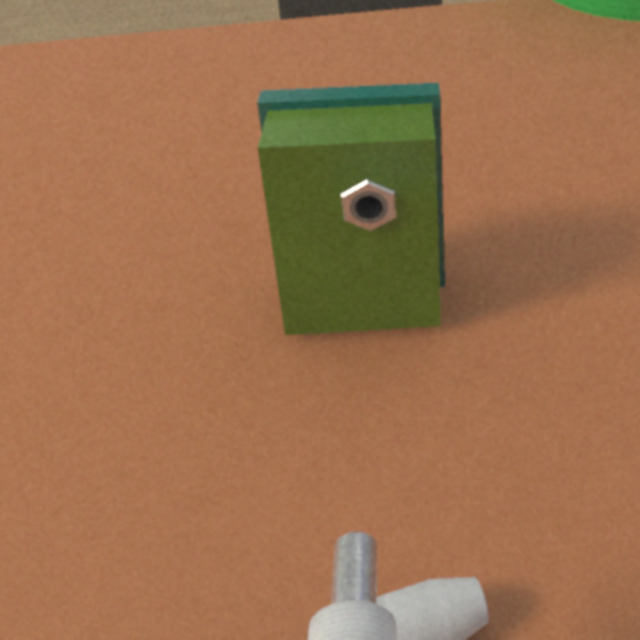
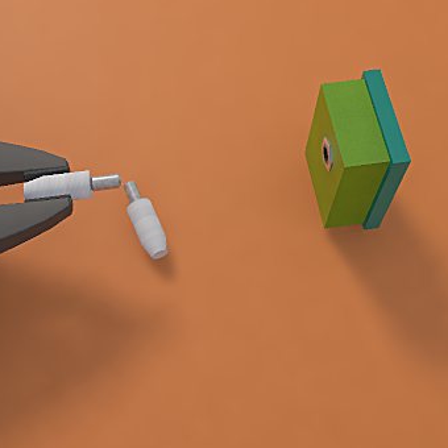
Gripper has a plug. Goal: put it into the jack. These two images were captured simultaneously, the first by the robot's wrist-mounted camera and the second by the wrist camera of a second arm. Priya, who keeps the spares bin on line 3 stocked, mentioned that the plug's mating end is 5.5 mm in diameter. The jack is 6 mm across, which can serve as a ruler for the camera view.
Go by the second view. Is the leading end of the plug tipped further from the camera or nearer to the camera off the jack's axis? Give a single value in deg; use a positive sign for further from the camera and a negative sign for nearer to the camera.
0
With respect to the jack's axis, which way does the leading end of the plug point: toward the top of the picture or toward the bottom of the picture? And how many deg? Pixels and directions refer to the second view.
0°
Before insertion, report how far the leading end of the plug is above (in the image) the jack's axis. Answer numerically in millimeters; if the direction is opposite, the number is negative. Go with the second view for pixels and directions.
0
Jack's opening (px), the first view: (368, 207)
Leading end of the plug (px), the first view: (356, 540)
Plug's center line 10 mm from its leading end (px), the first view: (353, 618)
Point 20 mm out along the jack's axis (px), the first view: (366, 265)
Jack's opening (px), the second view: (325, 154)
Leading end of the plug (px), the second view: (121, 180)
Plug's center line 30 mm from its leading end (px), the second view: (37, 191)
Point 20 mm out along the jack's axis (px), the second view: (273, 161)
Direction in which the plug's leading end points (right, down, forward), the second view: [0.99, -0.12, 0.10]
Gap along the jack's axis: 77 mm
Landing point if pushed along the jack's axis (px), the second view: (325, 154)
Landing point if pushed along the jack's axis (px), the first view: (368, 207)
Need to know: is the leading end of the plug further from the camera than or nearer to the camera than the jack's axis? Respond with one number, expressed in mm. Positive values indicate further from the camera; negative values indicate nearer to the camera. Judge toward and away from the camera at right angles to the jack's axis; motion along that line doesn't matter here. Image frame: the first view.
0
